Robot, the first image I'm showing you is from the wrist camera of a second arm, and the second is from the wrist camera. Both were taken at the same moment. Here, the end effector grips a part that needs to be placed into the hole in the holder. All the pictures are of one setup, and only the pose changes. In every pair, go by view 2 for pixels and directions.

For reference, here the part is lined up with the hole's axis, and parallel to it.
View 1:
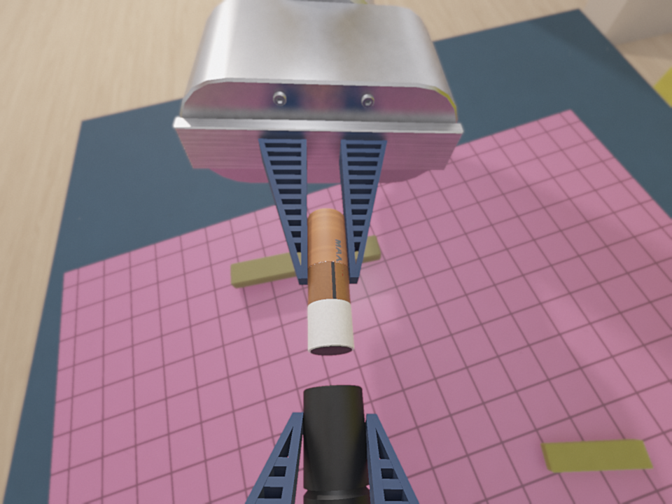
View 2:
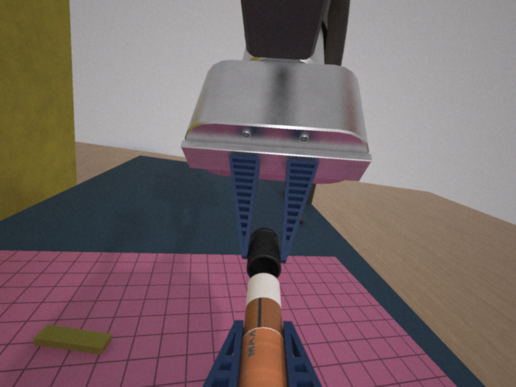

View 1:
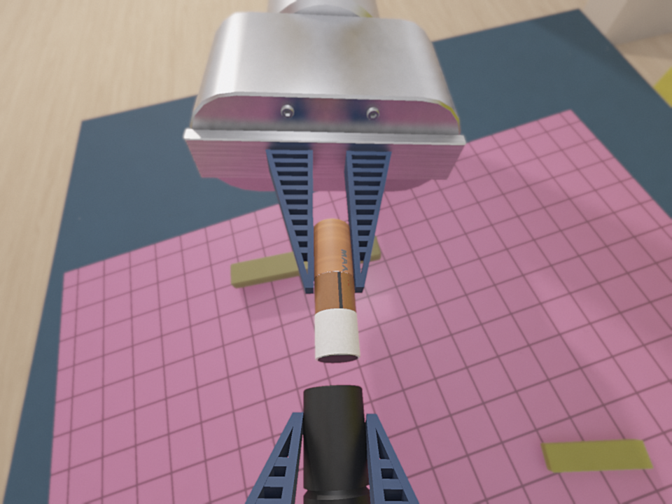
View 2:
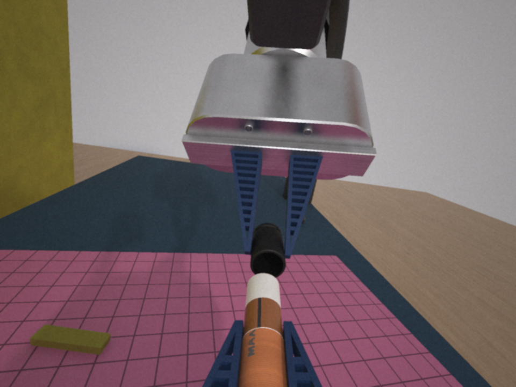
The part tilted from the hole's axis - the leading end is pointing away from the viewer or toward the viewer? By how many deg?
0°
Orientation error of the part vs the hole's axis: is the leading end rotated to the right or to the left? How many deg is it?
0°

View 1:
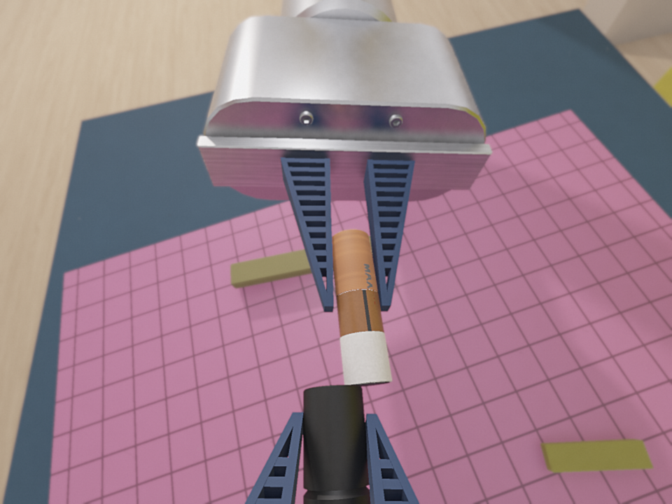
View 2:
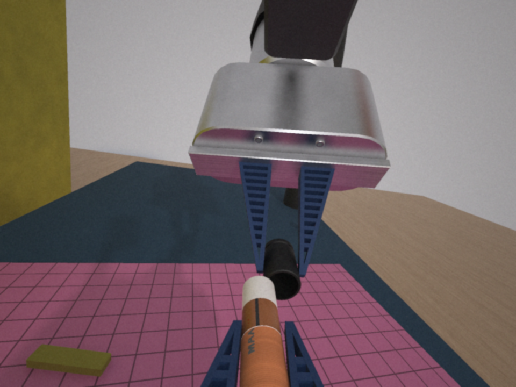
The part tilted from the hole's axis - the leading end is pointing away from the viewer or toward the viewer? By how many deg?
away, 3°
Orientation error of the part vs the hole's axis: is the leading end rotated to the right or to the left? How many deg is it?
left, 3°

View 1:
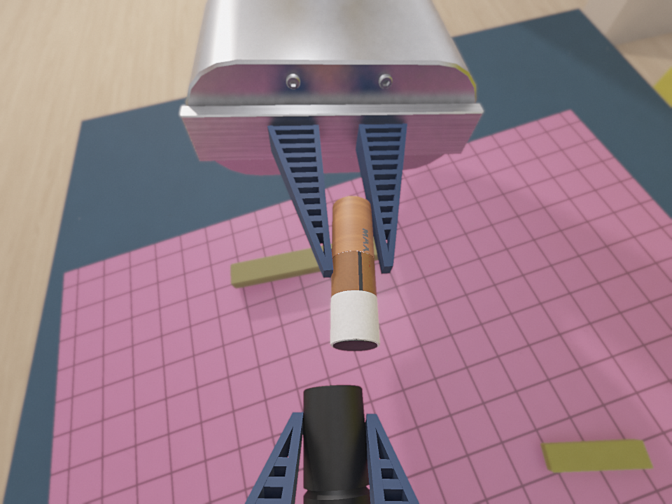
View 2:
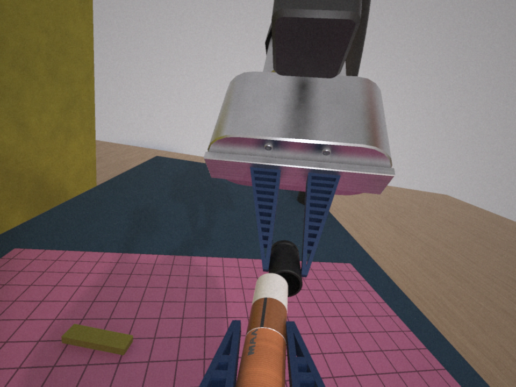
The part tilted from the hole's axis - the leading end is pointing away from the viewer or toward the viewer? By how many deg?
0°
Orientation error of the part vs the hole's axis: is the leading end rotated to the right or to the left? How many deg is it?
right, 3°

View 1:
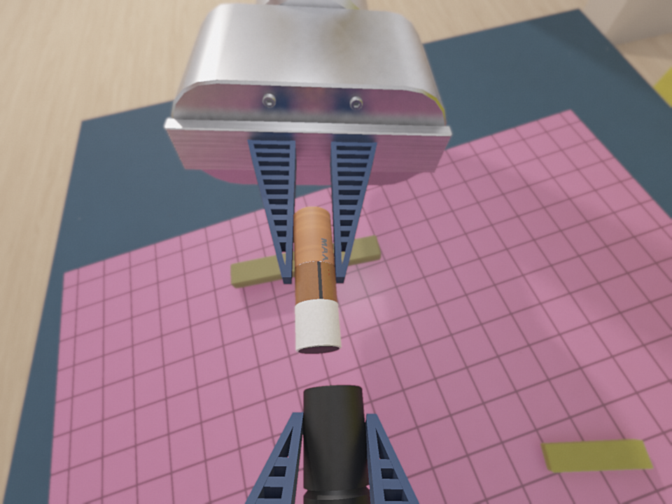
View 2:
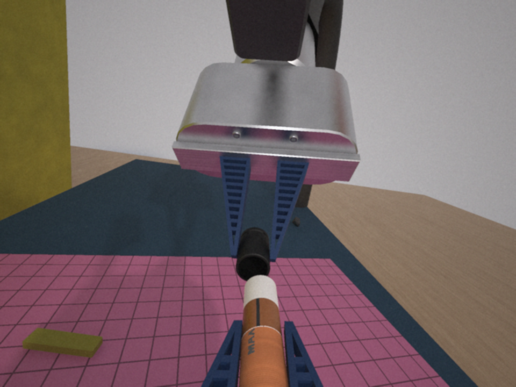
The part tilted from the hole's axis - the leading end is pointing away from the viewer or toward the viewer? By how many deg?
away, 3°
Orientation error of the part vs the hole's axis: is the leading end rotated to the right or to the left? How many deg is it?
left, 2°

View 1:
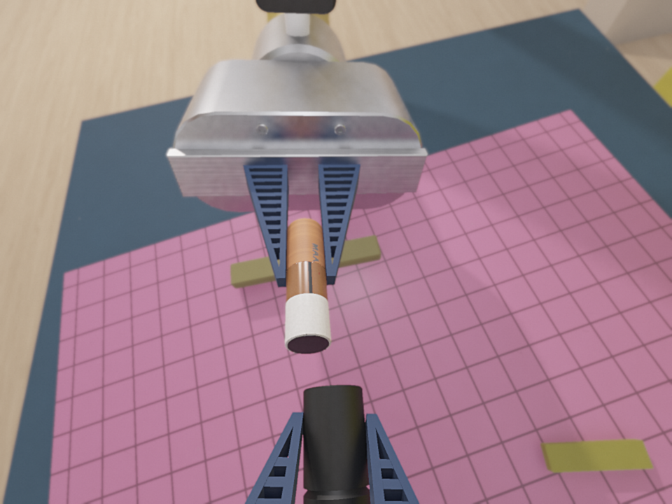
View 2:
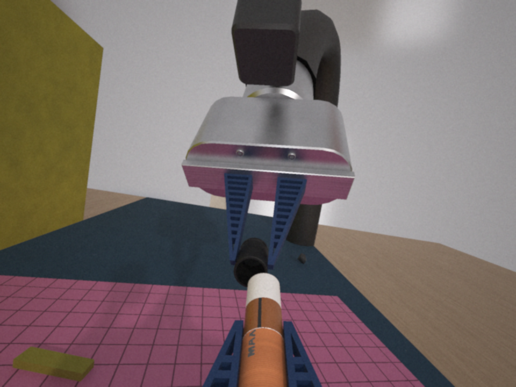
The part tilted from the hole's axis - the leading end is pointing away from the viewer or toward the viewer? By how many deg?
toward, 11°
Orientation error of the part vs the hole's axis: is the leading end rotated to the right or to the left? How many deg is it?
left, 3°
